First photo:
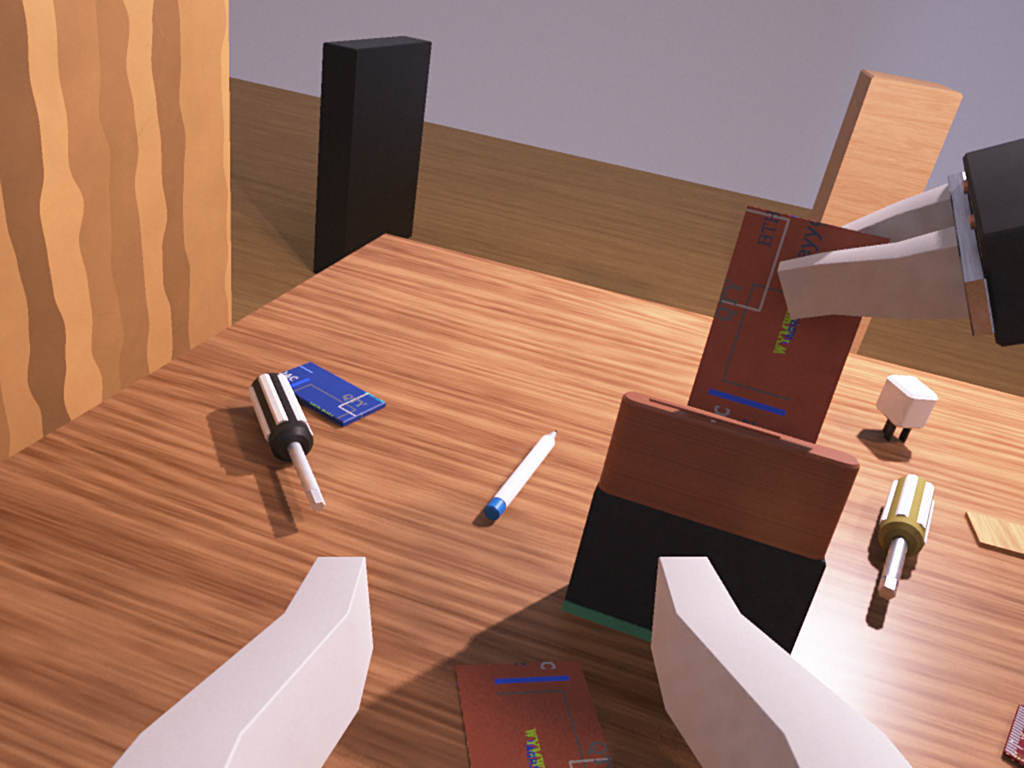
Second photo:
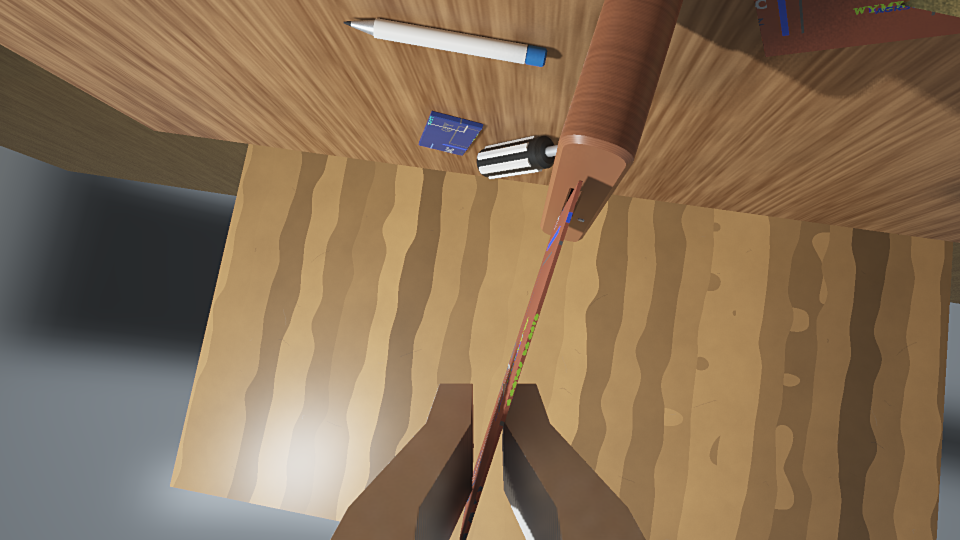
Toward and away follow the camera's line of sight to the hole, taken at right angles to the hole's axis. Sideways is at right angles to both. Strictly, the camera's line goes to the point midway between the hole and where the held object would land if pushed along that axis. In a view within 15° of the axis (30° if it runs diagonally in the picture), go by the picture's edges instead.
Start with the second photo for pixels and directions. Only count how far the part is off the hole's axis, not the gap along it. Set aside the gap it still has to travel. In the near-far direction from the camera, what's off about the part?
It's too near the camera.
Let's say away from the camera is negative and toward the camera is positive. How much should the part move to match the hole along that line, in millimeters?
-14.9 mm
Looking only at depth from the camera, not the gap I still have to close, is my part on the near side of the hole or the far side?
It's on the near side.
